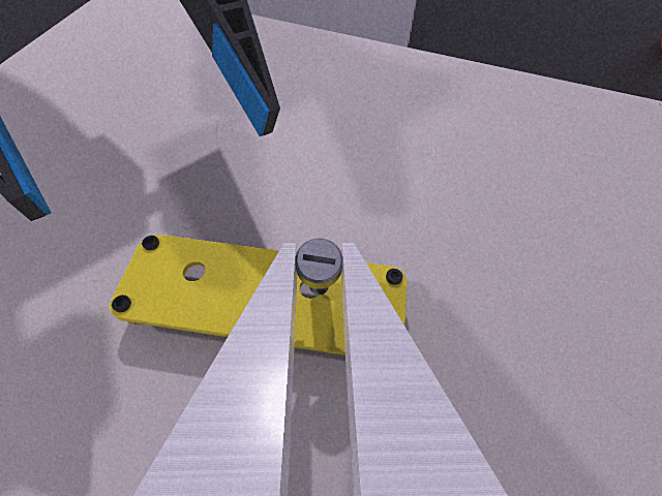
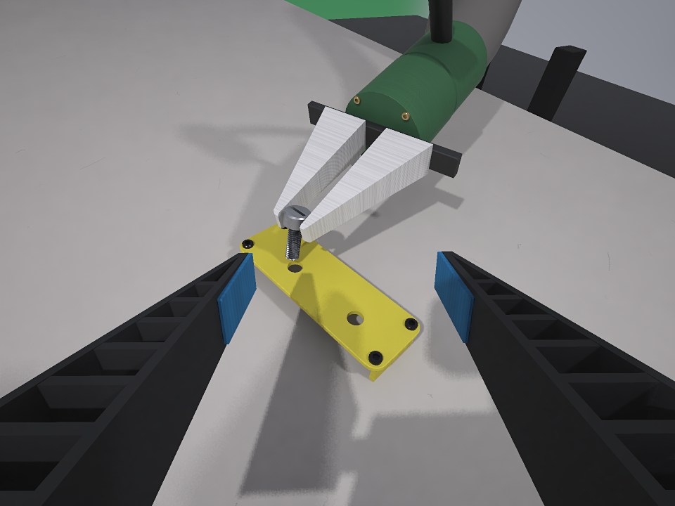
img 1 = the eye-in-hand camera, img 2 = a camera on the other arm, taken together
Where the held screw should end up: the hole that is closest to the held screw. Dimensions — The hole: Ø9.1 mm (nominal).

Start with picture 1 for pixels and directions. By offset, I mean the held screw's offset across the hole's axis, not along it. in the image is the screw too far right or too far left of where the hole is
too far right
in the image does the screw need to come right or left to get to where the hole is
left
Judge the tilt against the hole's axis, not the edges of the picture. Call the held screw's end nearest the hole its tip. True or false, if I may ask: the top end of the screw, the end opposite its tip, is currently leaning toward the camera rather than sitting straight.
True
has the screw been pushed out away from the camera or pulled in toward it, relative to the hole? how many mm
pulled in toward the camera, 1.6 mm
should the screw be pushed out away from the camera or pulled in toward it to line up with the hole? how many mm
pushed out away from the camera, 1.6 mm
